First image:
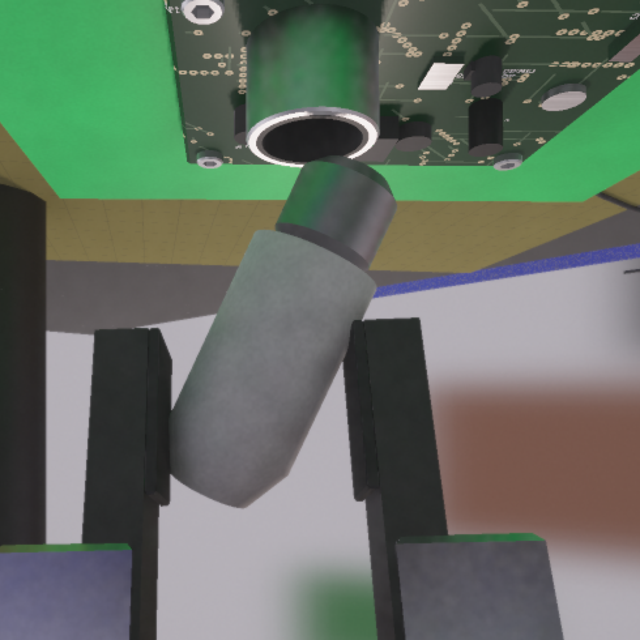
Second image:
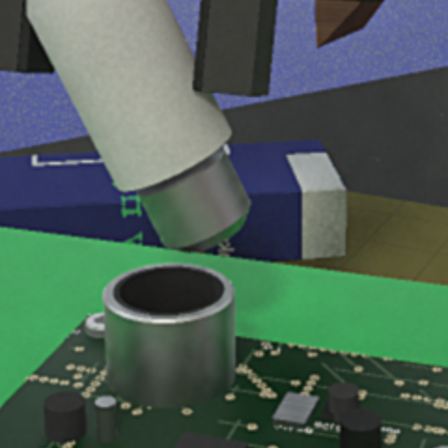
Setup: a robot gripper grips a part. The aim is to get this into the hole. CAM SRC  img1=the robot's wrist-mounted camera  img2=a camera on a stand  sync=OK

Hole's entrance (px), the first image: [311, 141]
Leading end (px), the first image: [355, 175]
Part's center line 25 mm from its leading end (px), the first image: [283, 329]
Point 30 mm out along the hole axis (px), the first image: [312, 331]
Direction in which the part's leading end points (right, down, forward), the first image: [0.42, -0.90, -0.03]
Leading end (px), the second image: [213, 235]
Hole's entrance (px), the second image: [168, 290]
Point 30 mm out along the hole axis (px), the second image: [163, 109]
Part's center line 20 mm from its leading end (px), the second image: [157, 125]
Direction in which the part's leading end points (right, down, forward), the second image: [0.43, 0.88, 0.22]
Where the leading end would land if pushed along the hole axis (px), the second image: [214, 279]
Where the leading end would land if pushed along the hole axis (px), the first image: [355, 124]
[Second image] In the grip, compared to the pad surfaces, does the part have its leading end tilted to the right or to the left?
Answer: Right
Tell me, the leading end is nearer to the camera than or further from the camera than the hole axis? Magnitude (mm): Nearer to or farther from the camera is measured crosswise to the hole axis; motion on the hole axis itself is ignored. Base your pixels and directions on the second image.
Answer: 3 mm further
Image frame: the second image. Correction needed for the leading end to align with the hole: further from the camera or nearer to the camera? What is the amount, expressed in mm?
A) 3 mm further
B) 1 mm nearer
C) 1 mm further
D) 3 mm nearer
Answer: D
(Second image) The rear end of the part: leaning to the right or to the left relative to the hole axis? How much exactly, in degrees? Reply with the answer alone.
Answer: 25 degrees left
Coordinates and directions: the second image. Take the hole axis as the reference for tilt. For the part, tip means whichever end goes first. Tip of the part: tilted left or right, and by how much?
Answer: Right by 25°
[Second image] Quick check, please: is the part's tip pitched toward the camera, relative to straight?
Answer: Yes
